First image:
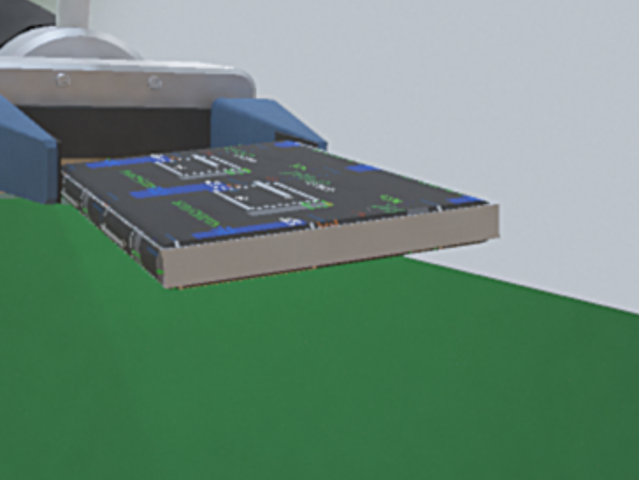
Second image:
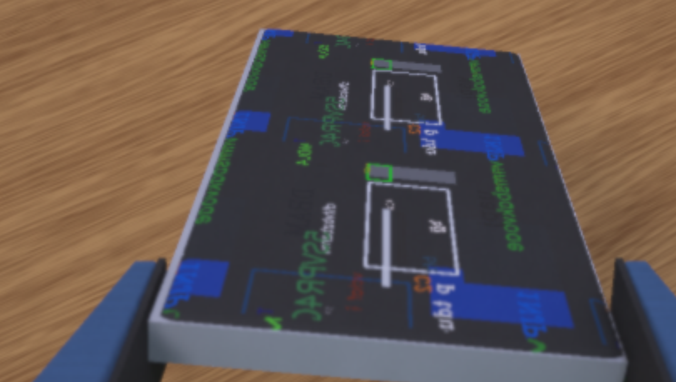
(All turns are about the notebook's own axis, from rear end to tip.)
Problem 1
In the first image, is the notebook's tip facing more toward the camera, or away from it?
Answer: Toward
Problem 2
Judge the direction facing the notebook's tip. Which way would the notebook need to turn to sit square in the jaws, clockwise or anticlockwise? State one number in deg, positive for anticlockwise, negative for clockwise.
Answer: -6
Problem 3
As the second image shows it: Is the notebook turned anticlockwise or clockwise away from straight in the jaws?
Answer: Clockwise
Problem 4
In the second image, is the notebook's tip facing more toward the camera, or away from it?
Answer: Away
